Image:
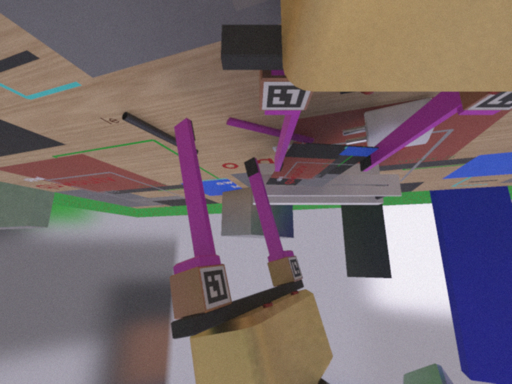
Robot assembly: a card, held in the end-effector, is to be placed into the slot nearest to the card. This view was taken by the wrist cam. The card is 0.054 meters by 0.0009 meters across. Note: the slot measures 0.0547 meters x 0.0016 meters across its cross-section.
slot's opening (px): (295, 185)
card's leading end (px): (294, 185)
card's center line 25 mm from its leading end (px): (303, 176)
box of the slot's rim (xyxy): [267, 184, 323, 185]
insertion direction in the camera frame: [0.00, 0.23, 0.97]
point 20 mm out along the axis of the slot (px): (299, 179)
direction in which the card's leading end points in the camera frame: [-0.13, 0.26, 0.96]
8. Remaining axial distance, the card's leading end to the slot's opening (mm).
Unclear from this far: probably 0 to 15 mm. A closer look would settle it.
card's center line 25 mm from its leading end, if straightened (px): (299, 177)
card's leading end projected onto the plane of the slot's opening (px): (293, 186)
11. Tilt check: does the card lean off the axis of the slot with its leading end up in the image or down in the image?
down
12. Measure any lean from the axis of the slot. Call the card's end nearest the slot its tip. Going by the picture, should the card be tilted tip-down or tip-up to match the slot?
tip-up
